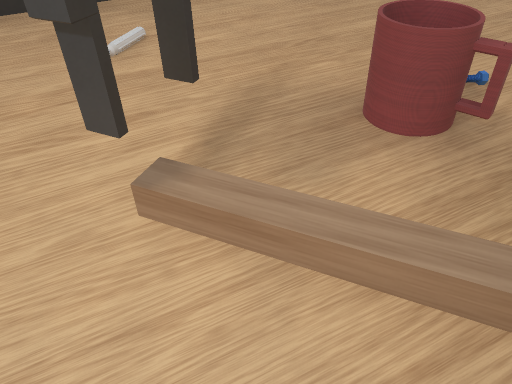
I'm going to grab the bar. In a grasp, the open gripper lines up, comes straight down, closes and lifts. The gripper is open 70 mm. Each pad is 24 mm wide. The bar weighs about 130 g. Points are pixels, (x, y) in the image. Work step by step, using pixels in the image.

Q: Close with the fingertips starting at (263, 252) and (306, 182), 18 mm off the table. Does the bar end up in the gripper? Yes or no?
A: Way in: clear.
The fingers overlap it by 9 mm from their tips.
Width at the pads: 35 mm
Once gripped, the pads press on it head-on.
Weight: about 130 g
Center of mass: (307, 230), 15 mm horizontally from the middle of where it's gripped
The pads can hold that.
Answer: Yes
